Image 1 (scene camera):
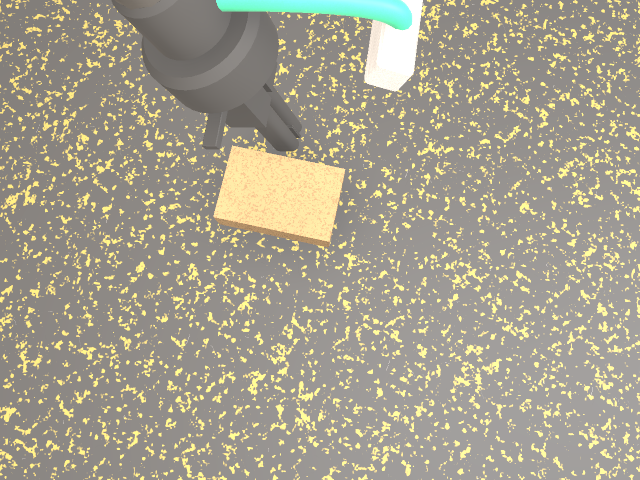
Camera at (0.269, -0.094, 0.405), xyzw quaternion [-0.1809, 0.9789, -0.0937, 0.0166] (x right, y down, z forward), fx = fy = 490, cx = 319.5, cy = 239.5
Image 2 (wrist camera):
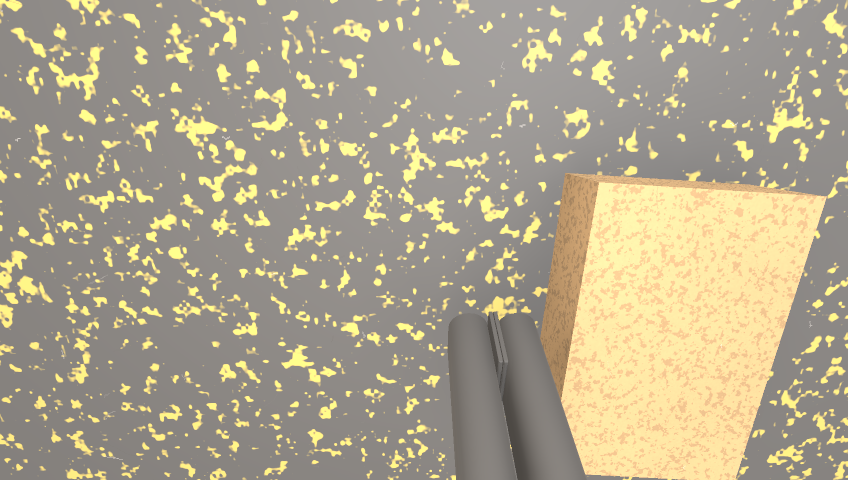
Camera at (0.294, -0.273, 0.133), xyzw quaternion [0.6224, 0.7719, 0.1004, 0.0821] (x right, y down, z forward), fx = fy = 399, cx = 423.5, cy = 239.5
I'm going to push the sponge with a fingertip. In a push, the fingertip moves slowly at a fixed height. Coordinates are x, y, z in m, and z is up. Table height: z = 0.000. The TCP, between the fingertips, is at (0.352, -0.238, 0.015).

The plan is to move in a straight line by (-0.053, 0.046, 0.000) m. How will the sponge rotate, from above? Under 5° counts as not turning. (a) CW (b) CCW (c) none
a
